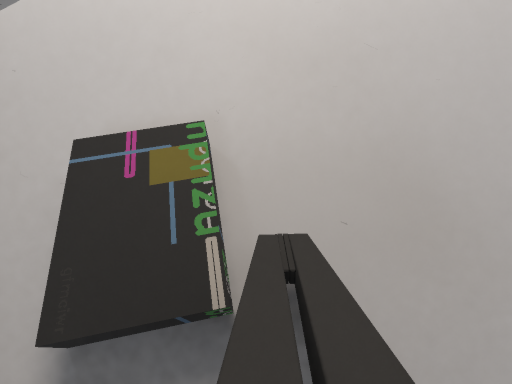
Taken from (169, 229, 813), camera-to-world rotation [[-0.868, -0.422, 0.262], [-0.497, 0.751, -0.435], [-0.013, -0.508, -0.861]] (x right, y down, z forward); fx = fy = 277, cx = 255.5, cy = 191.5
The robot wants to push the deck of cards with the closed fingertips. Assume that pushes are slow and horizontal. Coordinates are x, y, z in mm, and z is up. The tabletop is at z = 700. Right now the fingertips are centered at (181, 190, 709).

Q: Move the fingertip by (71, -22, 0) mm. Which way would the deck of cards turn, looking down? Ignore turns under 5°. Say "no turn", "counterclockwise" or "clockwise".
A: counterclockwise

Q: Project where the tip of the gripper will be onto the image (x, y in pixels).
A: (175, 135)
